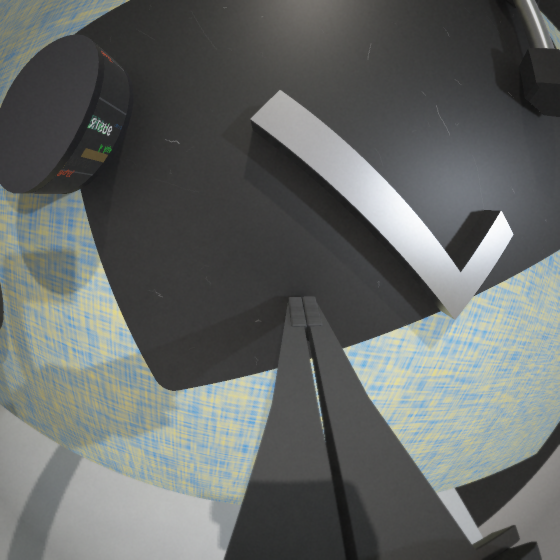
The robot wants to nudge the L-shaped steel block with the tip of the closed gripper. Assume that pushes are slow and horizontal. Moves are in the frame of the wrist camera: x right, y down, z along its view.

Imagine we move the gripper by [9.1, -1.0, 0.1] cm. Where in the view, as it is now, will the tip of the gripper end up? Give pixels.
[458, 283]

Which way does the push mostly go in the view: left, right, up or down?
right

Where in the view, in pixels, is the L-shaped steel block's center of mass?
[413, 223]

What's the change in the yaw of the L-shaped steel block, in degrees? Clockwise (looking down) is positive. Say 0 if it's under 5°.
-14
